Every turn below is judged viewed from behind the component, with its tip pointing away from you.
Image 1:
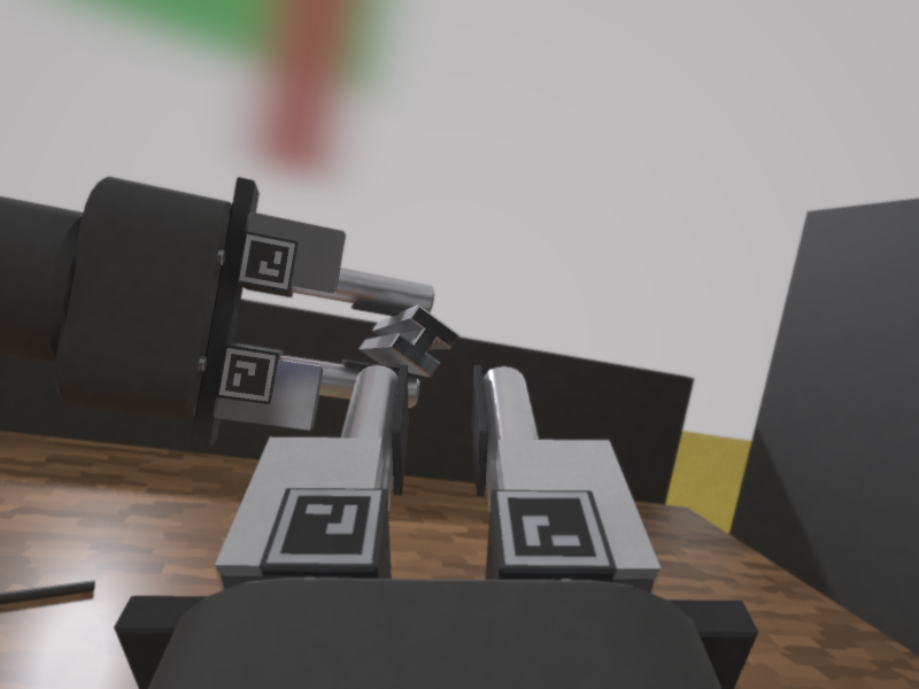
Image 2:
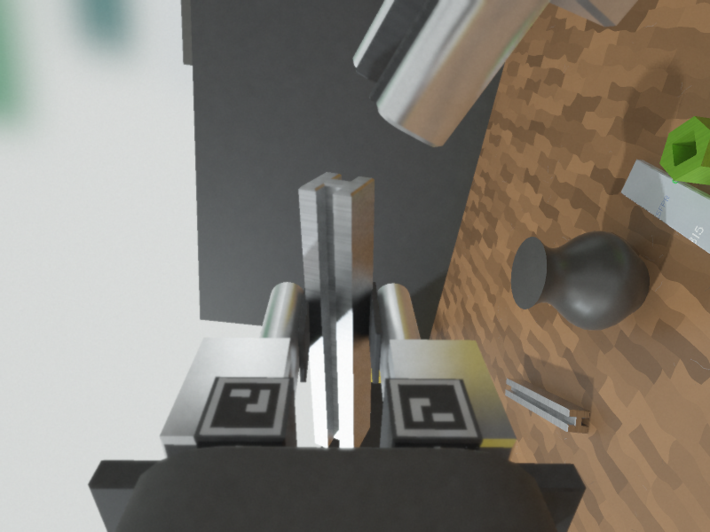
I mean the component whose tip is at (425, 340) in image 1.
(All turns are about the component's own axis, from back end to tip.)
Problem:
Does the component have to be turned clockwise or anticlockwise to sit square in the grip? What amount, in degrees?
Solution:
clockwise, 26°
